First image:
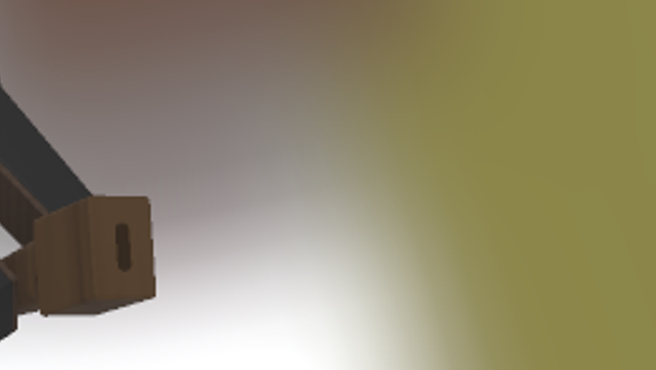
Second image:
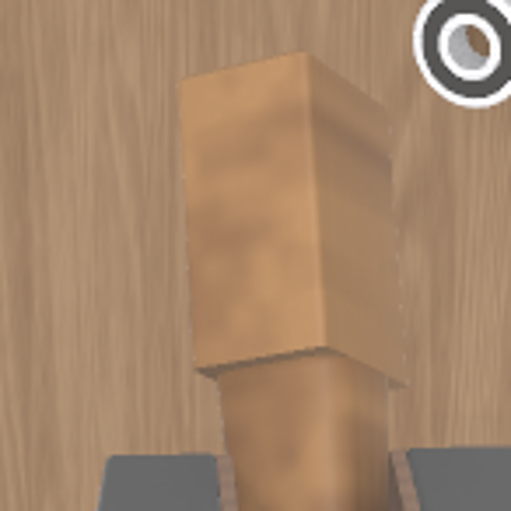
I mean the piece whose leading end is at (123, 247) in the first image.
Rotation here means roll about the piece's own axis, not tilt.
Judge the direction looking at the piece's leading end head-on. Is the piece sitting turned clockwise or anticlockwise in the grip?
Clockwise
